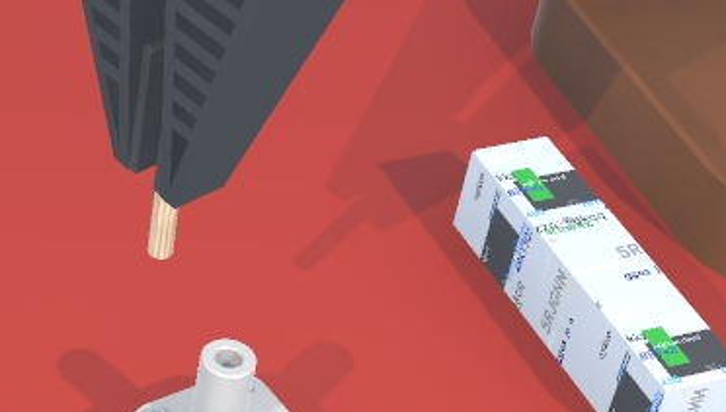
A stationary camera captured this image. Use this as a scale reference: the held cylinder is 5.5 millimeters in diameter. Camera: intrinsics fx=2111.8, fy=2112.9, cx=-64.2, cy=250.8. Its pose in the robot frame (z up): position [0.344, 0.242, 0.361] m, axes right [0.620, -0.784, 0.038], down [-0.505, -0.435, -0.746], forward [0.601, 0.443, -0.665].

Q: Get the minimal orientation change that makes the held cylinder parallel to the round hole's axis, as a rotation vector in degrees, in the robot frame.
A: [0, 2, 0]

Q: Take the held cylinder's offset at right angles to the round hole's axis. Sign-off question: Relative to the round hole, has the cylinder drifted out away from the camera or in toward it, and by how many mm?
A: Out away from the camera, 13.4 mm

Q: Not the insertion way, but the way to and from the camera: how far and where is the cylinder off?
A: 13.4 mm too far from the camera

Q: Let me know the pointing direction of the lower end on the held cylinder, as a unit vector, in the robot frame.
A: [0.04, 0.01, -1.00]

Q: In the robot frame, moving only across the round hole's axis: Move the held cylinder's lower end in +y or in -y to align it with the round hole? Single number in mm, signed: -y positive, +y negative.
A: 22.6

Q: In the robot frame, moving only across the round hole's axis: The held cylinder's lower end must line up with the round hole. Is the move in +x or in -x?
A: -x

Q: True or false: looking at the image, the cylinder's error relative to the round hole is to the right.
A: False

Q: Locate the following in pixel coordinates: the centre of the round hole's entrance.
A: x=228, y=357

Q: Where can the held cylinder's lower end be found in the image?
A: x=160, y=250

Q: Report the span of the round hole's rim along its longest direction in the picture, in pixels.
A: 27

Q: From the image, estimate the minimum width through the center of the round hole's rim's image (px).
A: 19

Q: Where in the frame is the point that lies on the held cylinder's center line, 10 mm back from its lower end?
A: x=164, y=217

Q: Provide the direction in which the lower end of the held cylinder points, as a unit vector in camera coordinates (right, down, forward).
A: [-0.02, 0.72, 0.69]

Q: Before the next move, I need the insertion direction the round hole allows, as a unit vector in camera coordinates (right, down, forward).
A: [-0.04, 0.75, 0.67]

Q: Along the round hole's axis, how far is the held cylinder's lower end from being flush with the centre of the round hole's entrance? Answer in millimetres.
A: 15.6 mm

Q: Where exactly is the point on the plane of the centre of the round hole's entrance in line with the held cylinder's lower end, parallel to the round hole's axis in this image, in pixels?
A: x=152, y=302

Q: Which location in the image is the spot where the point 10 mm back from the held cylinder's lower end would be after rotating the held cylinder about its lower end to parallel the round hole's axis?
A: x=165, y=216

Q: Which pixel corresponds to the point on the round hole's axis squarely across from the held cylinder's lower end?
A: x=238, y=305
